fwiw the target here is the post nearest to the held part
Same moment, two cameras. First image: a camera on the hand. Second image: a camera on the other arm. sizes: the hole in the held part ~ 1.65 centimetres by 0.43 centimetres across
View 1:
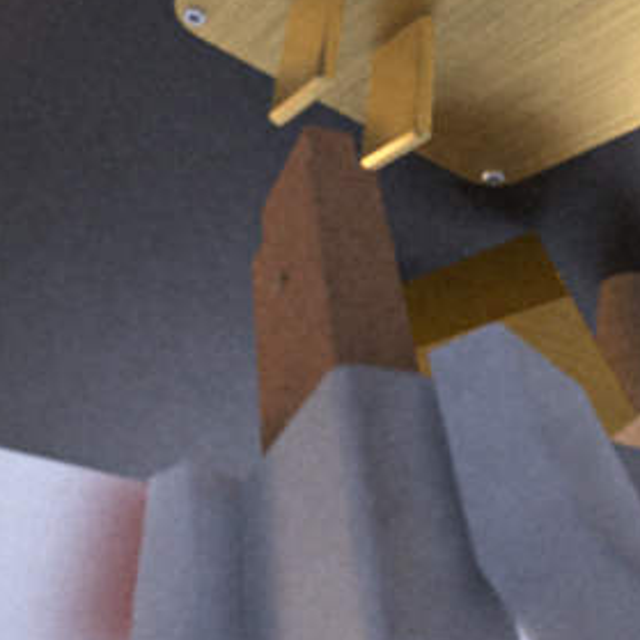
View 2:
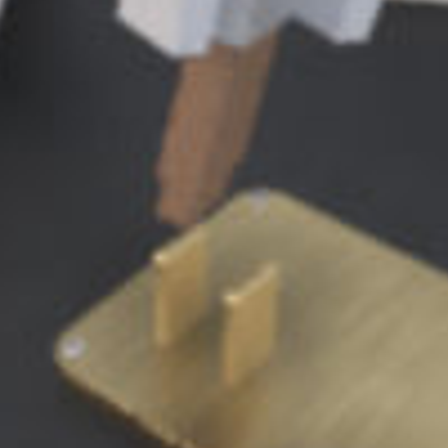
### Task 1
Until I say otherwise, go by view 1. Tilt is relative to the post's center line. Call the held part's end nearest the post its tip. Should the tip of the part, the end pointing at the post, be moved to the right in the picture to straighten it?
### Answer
Yes
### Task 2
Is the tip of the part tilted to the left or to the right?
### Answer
The tip is tilted to the left.
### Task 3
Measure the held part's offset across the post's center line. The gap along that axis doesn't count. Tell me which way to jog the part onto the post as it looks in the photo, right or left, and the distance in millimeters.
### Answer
Left, 2.4 millimeters
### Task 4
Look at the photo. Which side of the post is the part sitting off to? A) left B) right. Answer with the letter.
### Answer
B
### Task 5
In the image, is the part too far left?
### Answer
No
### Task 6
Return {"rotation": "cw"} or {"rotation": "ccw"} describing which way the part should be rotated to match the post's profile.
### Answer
{"rotation": "cw"}
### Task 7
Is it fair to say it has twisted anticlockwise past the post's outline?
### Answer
Yes
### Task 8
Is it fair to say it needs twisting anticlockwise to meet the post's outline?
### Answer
No
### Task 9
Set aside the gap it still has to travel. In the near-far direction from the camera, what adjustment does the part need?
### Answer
Move it nearer the camera.
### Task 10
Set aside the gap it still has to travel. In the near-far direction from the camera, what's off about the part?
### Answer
It's too far from the camera.
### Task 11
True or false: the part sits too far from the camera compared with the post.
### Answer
True
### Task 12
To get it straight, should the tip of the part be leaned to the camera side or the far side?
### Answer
Lean it 13.4° to the camera side.
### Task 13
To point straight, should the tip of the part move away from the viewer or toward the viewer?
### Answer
toward
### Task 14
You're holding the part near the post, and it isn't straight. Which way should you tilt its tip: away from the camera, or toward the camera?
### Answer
toward
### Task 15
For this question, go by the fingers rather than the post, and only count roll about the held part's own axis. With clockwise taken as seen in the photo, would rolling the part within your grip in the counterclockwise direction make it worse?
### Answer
Yes
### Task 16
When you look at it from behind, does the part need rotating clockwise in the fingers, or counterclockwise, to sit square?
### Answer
clockwise
